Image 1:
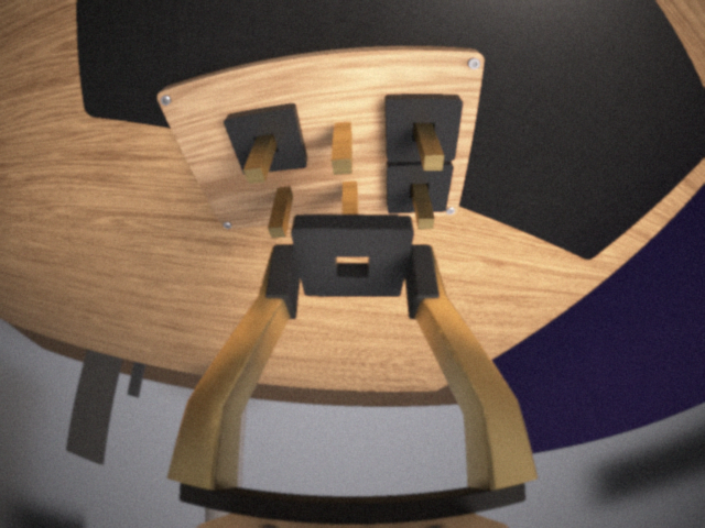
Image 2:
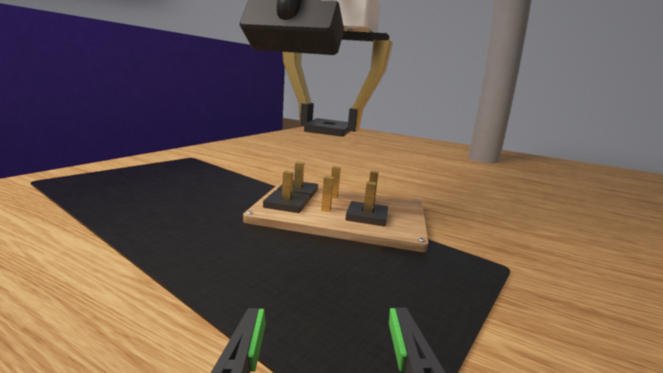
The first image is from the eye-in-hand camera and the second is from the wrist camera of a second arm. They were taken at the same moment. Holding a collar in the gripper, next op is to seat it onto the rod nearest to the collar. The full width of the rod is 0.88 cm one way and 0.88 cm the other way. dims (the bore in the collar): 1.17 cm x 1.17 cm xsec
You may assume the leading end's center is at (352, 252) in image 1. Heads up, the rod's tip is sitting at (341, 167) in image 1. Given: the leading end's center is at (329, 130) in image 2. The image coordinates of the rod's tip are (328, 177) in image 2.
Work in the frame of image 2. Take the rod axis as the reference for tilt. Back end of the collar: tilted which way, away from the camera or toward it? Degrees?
Toward the camera, 3°
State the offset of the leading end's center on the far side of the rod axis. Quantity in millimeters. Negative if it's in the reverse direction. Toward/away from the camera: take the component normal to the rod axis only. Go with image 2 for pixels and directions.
+5.8
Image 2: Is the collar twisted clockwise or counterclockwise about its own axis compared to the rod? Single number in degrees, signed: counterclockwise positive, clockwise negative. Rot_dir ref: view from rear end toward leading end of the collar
-5
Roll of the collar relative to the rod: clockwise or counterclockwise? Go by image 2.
Clockwise
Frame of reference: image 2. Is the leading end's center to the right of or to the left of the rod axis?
Left
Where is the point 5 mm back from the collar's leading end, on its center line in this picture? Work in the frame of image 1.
(352, 263)
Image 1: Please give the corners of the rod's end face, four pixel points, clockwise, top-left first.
(331, 160), (350, 158), (352, 173), (333, 175)
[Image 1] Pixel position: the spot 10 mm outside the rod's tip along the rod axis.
(341, 181)
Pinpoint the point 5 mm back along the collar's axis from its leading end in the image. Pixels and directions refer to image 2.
(329, 125)
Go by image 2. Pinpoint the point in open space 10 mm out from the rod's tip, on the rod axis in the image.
(329, 167)
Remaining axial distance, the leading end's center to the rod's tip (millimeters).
45.3 mm
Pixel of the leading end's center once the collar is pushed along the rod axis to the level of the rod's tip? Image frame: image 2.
(325, 175)
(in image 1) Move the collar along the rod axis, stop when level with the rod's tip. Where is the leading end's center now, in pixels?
(352, 175)
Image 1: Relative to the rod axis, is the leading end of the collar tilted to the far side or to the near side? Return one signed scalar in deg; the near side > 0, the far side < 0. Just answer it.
-3
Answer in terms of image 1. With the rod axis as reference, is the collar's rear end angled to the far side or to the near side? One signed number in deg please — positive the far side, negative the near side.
-3
